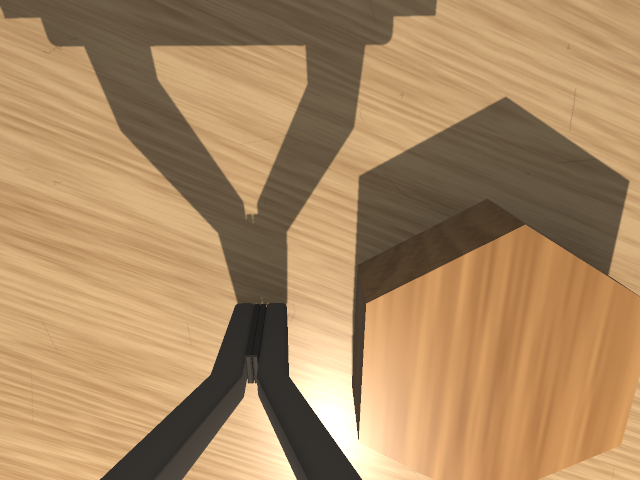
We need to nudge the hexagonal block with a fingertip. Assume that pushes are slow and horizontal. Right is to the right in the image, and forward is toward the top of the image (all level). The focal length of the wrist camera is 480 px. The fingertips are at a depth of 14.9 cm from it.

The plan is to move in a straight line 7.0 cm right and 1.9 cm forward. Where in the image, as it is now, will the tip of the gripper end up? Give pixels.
(492, 258)

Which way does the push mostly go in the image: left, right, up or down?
right

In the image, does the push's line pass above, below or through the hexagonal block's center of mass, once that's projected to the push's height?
Above it

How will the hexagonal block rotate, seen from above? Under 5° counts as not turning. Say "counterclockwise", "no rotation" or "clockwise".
clockwise
